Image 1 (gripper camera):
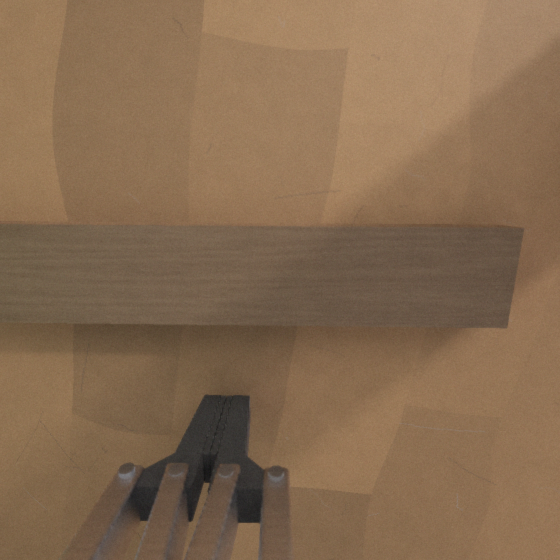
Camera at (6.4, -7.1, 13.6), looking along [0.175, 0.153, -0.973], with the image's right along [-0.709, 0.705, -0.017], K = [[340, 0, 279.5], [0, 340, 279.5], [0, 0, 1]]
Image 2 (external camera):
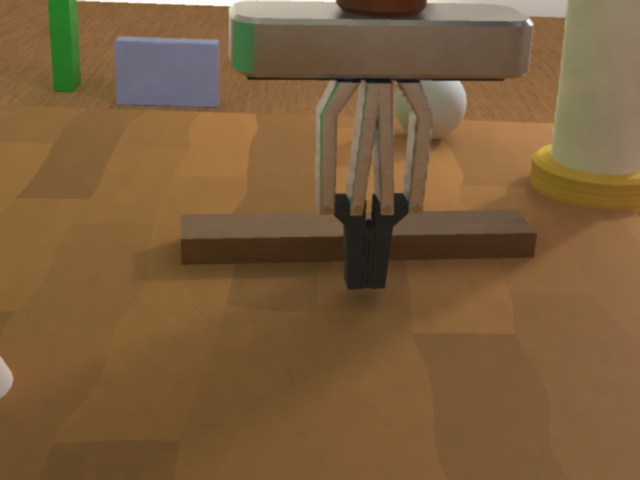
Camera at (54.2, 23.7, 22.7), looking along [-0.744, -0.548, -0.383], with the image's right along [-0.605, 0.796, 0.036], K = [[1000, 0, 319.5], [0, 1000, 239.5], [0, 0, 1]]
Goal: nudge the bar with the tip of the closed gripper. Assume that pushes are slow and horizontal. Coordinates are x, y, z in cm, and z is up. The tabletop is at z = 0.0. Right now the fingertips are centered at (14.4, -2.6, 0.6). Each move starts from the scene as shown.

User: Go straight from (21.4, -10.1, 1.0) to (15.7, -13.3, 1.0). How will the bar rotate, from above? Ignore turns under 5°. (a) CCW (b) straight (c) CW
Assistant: c

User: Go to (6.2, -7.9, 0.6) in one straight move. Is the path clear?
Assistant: No

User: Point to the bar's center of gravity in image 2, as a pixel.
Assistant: (357, 235)
